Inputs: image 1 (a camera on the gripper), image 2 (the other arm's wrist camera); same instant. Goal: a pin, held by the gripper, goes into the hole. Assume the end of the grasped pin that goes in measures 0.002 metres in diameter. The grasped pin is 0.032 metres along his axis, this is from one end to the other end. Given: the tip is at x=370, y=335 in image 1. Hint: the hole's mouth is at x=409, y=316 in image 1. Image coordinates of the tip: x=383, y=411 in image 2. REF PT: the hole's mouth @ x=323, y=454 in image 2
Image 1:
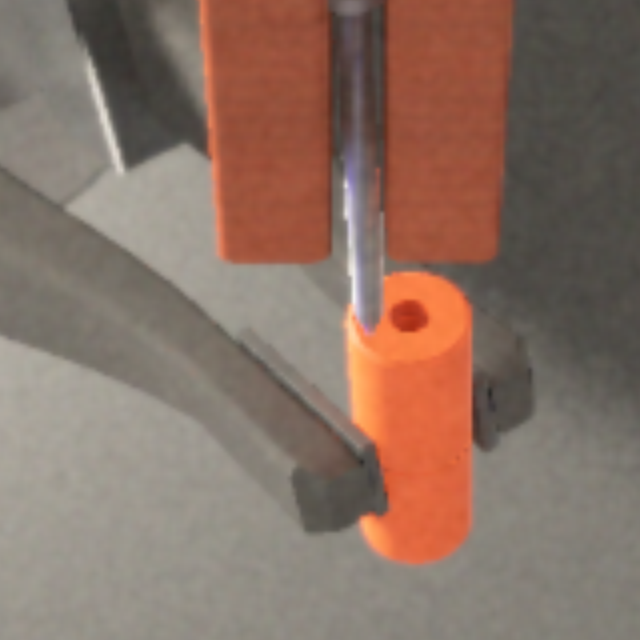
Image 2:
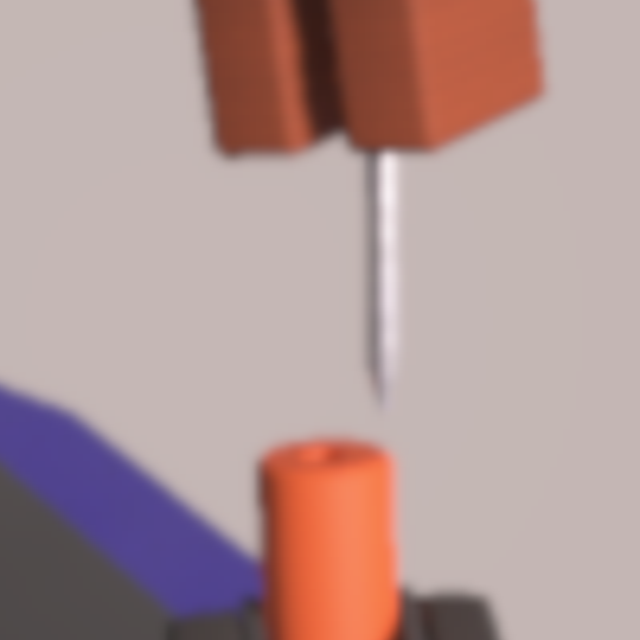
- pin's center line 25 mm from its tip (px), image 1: x=355, y=69
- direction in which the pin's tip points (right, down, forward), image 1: [0.00, 0.60, 0.80]
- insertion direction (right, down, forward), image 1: [0.01, 0.67, 0.75]
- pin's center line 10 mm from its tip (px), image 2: x=383, y=246
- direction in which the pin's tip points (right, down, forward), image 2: [0.01, 0.99, 0.11]
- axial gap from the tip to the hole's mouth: 2.1 mm
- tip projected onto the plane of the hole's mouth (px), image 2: x=384, y=445
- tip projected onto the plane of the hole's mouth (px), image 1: x=372, y=356
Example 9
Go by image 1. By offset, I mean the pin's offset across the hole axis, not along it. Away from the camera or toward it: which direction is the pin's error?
Toward the camera.
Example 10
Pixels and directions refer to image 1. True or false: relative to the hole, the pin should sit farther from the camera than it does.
True
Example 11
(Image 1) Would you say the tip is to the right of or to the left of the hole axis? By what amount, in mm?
left, 2.5 mm
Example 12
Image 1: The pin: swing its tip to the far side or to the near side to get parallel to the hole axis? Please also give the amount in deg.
near side, 5 degrees
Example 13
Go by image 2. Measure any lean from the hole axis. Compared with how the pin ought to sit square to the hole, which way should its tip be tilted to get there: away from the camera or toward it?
Away from the camera
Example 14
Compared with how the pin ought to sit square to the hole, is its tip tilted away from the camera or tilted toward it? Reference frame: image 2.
Toward it
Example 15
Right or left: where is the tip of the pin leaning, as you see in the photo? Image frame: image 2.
left
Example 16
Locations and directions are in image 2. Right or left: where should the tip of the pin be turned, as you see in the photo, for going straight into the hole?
right
